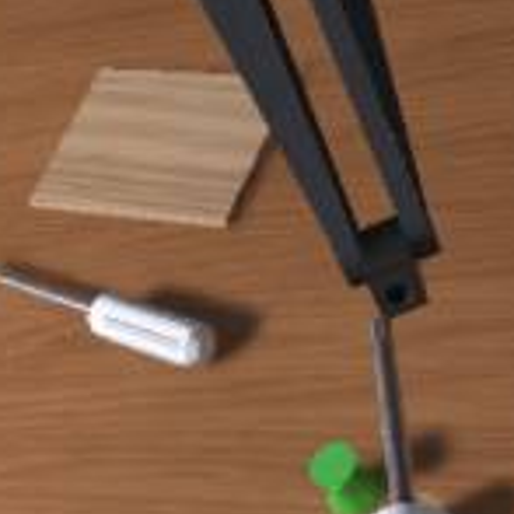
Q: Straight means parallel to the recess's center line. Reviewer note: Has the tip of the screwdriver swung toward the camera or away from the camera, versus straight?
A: The tip has swung 6° away from the camera.
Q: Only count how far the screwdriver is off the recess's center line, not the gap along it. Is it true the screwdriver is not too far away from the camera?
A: Yes
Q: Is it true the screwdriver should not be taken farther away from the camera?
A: No
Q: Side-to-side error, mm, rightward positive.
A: -4 mm
